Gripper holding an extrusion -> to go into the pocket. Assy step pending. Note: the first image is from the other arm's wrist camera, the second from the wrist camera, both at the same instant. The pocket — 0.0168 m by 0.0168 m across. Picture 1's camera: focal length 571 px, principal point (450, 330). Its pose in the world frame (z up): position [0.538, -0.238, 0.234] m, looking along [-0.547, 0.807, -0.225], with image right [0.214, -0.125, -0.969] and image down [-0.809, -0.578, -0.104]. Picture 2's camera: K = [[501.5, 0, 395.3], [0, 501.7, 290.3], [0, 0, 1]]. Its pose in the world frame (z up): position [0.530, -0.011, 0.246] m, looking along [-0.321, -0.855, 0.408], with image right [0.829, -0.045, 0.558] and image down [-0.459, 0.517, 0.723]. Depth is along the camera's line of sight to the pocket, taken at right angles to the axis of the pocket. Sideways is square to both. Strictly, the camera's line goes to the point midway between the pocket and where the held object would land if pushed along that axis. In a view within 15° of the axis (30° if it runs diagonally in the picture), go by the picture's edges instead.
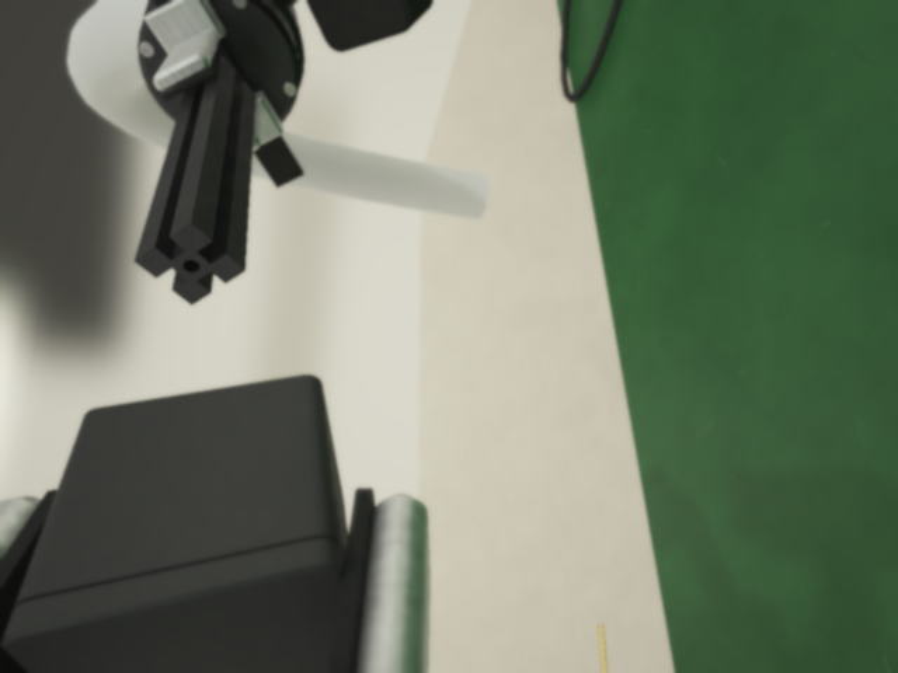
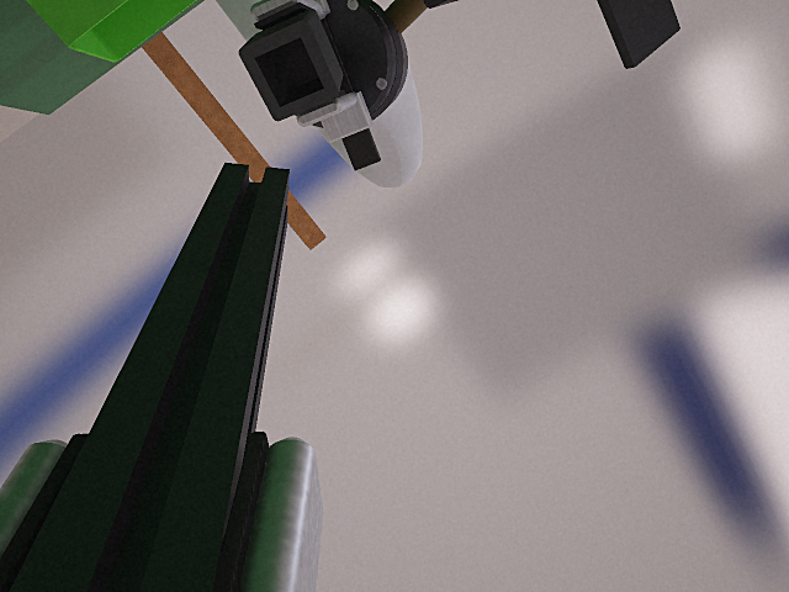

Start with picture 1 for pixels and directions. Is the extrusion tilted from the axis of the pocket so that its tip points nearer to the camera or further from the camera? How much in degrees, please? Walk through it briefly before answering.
Tip at (191, 266)
50 mm back along its center line: (210, 157)
If it were straight, that would be at (210, 175)
The difference has a component of 18.0 px nearer to the camera
At about 3.49 px/mm, that's 18.0 / 3.49 = 5.2 mm
Its back end leans asin(5.2 / 50) = 6° that way, so its tip points further from the camera
So: further, 6°
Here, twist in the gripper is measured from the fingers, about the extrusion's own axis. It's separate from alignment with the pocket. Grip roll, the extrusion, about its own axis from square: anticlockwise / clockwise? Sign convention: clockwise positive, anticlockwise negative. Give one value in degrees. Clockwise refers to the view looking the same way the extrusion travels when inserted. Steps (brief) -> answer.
Across its tip, its midline runs from (162, 242) to (218, 288)
Square in the fingers, that would run from (166, 239) to (214, 290)
So it's rolled about 8° clockwise
So: 8
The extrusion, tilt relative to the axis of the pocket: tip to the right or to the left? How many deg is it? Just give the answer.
right, 1°
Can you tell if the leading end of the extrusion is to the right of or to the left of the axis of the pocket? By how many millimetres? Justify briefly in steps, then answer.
Tip at (191, 266), pocket at (230, 465)
Gap along the axis ≈ 61.6 mm
Pushed straight in, it lands at (137, 514)
Its miss has a component of 85.3 px to the left
Scale that way ≈ 8.88 px/mm
Offset = 85.3 / 8.88 = 9.6 mm
So: left, 9.6 mm
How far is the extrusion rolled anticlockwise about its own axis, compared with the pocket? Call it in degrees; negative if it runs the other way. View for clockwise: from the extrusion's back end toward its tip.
-30
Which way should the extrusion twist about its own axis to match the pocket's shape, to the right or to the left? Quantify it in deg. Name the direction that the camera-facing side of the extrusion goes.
right, 30°
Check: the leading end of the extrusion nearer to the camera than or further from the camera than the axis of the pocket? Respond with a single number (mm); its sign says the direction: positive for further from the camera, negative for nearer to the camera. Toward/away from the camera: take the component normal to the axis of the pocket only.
9.5
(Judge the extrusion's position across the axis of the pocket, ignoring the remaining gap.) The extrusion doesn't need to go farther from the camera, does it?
No, it doesn't.
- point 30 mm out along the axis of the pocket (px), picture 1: (240, 323)
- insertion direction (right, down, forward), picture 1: [0.24, 0.59, -0.77]
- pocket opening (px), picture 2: (289, 73)
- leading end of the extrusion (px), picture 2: (257, 195)
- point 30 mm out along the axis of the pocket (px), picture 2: (274, 100)
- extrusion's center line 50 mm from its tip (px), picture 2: (221, 314)
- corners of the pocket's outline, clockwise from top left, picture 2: (254, 58), (300, 37), (324, 88), (279, 107)
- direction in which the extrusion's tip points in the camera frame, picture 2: [-0.11, -0.55, 0.83]
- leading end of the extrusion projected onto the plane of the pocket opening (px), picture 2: (292, 114)
